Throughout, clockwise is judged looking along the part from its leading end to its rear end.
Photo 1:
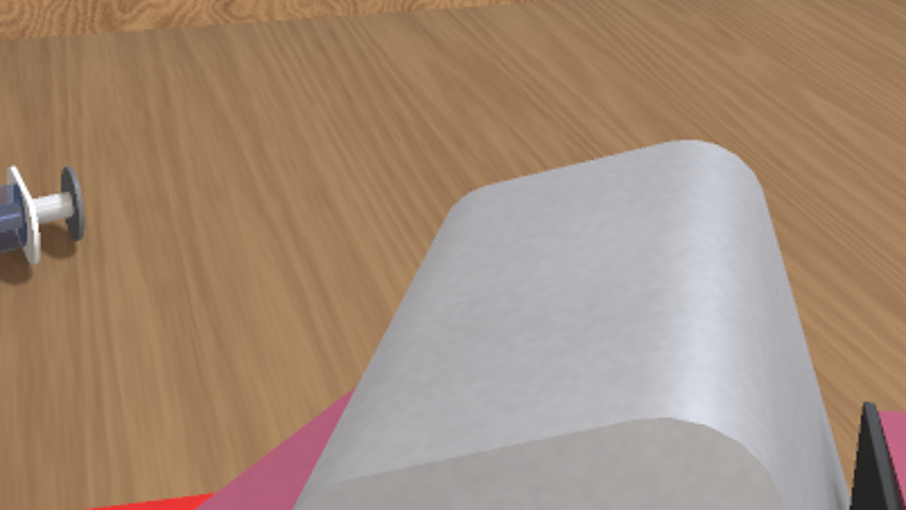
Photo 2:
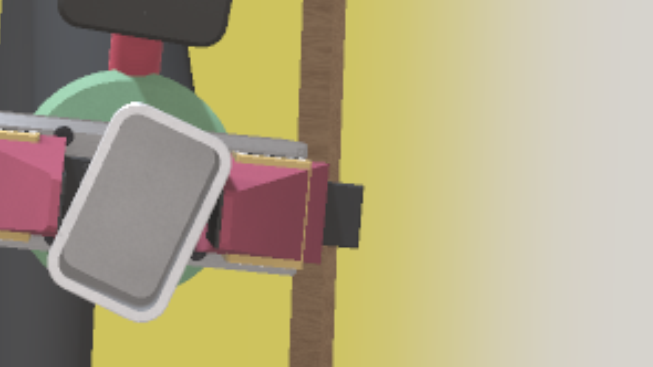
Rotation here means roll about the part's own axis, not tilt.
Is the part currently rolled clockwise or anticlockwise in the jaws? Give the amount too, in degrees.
20° clockwise
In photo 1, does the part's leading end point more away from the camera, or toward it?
Away
